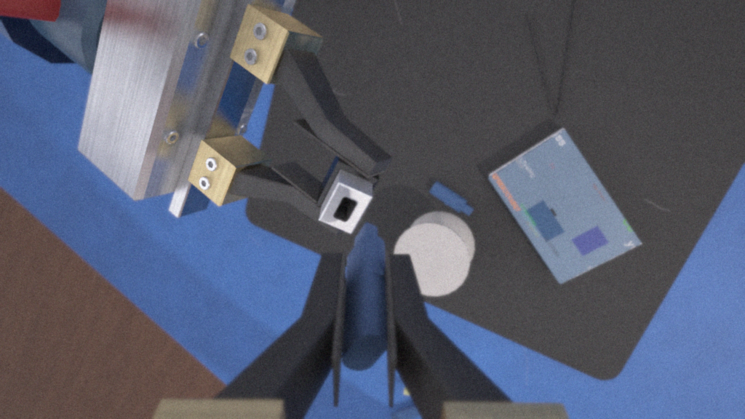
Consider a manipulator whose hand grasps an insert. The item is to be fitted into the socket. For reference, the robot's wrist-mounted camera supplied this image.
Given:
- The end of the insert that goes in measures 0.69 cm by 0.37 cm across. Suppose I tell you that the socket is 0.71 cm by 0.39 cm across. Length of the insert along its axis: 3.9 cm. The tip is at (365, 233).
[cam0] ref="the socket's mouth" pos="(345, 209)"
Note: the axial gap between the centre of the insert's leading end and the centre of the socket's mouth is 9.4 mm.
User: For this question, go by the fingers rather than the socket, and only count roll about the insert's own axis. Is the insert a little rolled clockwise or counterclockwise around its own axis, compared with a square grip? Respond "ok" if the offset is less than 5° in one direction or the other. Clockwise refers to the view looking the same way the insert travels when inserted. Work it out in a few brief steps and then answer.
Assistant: Across its tip, its midline runs from (359, 230) to (371, 235)
Square in the fingers, that would run from (359, 233) to (372, 233)
So it's rolled about 28° clockwise
Final answer: Clockwise
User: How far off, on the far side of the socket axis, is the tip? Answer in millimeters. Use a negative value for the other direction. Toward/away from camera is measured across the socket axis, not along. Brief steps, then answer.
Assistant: Tip at (365, 233), socket at (345, 209)
Gap along the axis ≈ 9.4 mm
Pushed straight in, it lands at (366, 215)
Its miss has a component of 4.8 px to the far side
Scale that way ≈ 3.03 px/mm
Offset = 4.8 / 3.03 = 1.6 mm
Final answer: 1.6
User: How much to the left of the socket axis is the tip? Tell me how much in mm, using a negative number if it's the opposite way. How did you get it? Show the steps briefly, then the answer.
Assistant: Tip at (365, 233), socket at (345, 209)
Gap along the axis ≈ 9.4 mm
Pushed straight in, it lands at (366, 215)
Its miss has a component of 21.5 px right
Scale that way ≈ 3.5 px/mm
Offset = 21.5 / 3.5 = 6.1 mm
Final answer: -6.1
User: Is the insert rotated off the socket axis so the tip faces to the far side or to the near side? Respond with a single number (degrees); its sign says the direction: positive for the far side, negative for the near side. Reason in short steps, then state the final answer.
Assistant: Tip at (365, 233)
30 mm back along its center line: (364, 318)
If it were straight, that would be at (364, 309)
The difference has a component of 9.4 px to the far side
At about 3.58 px/mm, that's 9.4 / 3.58 = 2.6 mm
Its rear end leans asin(2.6 / 30) = 5° that way, so its tip points to the near side
Final answer: -5
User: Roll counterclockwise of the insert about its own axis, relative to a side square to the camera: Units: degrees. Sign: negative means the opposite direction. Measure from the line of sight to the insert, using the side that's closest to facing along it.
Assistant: -28
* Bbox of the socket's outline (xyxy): [333, 197, 356, 221]
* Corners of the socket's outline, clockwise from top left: (344, 197), (356, 202), (345, 221), (333, 216)
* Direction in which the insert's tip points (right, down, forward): [-0.01, -0.56, 0.83]
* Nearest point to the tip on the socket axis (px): (343, 226)
